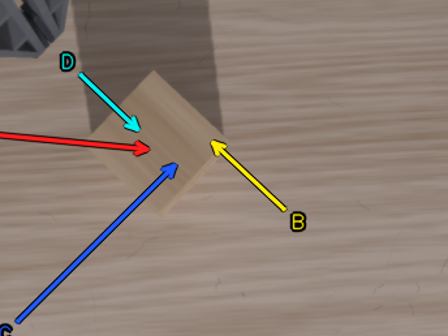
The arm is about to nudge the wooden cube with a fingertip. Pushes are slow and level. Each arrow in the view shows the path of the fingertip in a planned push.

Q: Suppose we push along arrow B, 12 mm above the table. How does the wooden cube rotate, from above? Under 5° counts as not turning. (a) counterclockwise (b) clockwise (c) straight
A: a
